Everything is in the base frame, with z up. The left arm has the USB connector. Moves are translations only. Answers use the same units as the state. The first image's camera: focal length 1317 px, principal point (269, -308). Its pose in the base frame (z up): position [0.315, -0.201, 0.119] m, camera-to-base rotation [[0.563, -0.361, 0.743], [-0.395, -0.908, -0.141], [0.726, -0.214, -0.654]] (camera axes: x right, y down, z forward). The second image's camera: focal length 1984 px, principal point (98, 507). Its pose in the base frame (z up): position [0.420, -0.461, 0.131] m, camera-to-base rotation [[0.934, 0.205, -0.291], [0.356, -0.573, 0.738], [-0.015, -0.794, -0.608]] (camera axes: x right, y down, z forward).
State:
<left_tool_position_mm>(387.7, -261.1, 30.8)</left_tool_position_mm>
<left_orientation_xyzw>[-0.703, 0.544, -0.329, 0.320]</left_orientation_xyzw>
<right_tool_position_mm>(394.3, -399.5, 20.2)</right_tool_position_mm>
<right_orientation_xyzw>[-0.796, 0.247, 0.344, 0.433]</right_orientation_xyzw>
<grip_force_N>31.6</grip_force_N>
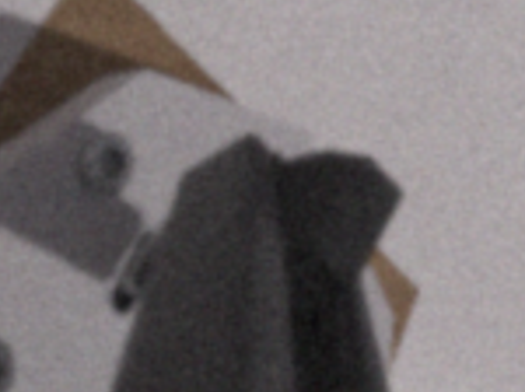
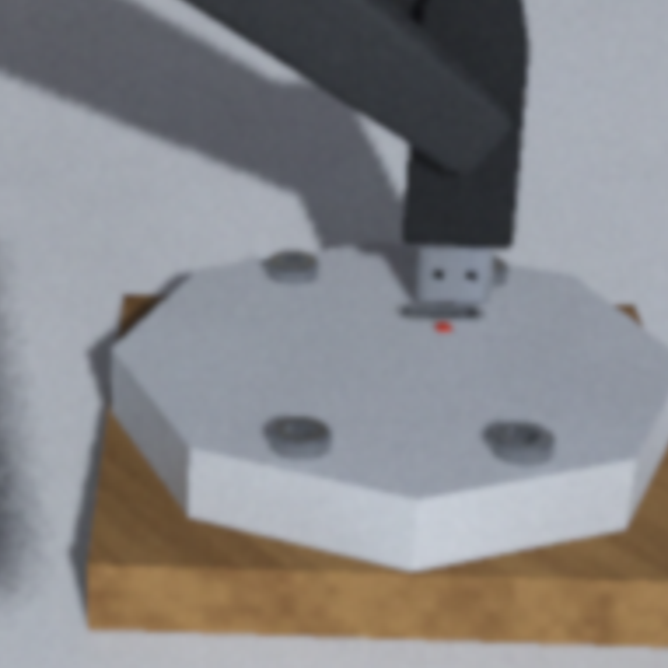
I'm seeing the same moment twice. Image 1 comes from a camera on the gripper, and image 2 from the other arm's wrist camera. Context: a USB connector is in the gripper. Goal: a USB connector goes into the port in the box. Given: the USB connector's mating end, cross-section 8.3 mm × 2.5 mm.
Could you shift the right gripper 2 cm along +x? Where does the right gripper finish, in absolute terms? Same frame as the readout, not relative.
(414.3, -399.5, 20.2)

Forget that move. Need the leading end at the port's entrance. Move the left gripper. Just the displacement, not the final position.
(-1.2, -1.0, -1.2)

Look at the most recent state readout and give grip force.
31.6 N
